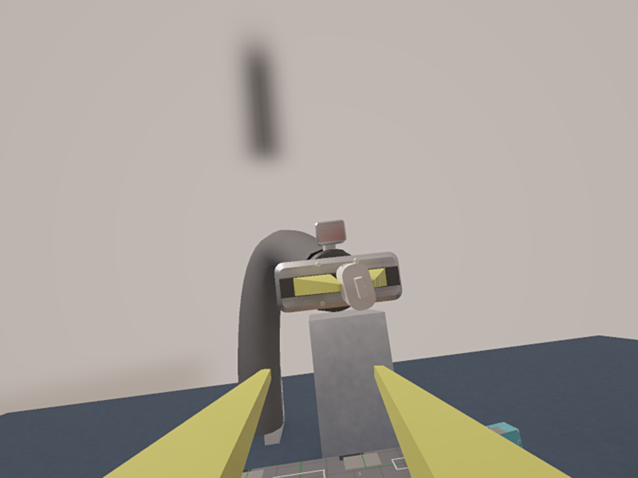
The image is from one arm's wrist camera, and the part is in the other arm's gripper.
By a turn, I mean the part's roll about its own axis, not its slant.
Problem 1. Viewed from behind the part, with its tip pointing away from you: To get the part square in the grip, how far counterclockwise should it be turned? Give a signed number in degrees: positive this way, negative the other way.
9

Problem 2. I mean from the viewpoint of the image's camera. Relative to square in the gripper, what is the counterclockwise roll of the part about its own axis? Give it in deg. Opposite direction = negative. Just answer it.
9

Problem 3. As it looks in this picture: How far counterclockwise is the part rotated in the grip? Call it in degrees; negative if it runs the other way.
9
